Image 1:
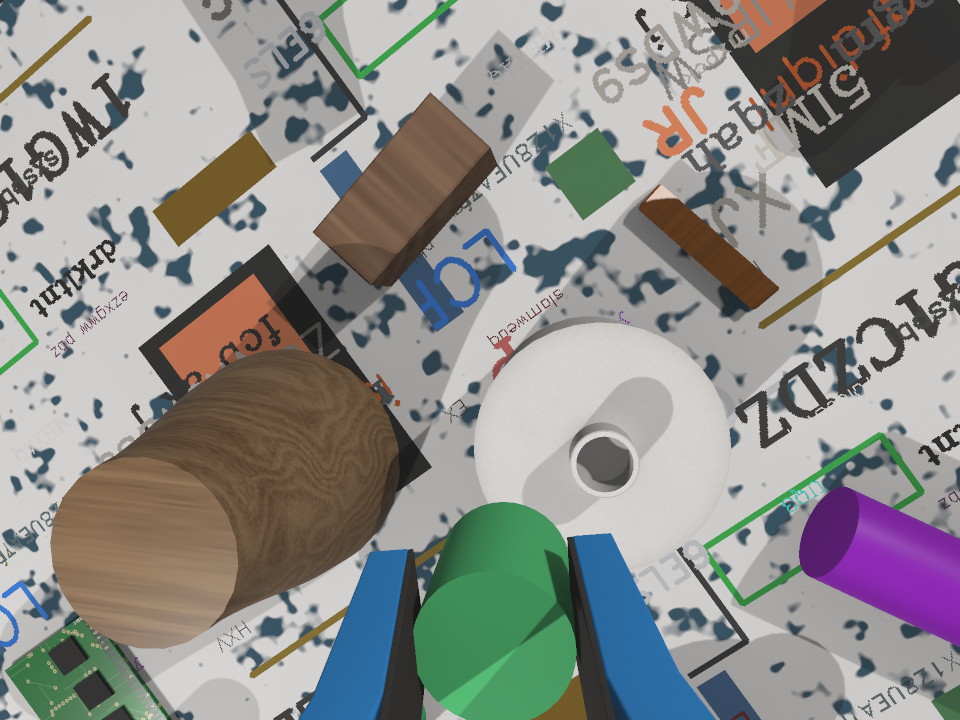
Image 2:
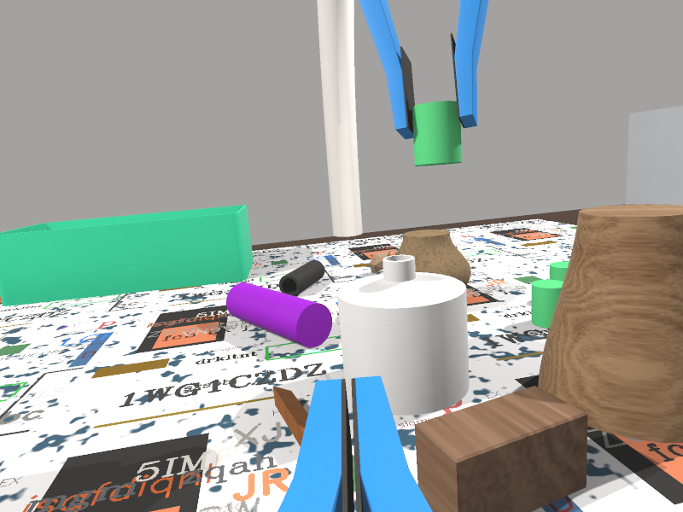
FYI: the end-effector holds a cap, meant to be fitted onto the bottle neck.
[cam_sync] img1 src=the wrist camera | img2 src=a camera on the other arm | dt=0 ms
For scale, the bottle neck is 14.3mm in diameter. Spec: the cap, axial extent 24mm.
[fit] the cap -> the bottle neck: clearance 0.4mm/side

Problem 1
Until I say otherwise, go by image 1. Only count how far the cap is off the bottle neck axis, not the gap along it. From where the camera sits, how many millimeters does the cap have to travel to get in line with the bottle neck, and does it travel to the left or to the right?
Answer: 18 mm, to the right
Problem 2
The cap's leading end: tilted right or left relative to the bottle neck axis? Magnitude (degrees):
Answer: 0 degrees
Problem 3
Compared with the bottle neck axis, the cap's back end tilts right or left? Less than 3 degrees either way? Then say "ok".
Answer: ok
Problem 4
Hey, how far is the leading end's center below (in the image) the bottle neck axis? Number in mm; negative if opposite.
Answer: 6
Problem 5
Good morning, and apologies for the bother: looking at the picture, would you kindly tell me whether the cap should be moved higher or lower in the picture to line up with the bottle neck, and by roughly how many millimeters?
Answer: Higher, by 6 mm
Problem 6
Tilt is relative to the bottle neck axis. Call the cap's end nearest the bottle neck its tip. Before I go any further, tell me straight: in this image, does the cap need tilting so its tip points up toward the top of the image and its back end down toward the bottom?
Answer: No
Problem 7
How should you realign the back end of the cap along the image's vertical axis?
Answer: Tilt it up
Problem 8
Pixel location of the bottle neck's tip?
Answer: (604, 464)
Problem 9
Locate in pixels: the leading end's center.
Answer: (505, 562)
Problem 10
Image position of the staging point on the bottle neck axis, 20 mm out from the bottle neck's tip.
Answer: (613, 492)
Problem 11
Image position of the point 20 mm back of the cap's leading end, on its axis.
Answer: (495, 631)
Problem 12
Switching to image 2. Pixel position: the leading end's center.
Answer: (438, 164)
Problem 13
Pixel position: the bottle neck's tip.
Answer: (398, 258)
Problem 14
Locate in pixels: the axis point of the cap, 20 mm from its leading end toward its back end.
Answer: (436, 115)
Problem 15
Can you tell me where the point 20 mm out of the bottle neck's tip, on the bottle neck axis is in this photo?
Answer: (395, 213)
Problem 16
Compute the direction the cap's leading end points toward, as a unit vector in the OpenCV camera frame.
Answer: [0.07, 0.99, 0.15]
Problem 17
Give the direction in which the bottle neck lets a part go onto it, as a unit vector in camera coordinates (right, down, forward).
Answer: [0.08, 0.98, 0.19]
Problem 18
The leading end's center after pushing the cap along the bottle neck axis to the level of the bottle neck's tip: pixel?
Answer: (441, 255)
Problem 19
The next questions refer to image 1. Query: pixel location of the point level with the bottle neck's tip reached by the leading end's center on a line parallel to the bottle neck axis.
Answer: (517, 490)
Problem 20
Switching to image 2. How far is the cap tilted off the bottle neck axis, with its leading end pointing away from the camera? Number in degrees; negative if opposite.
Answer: -2
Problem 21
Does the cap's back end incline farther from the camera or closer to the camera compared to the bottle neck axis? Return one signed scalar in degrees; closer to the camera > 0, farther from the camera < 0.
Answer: -2
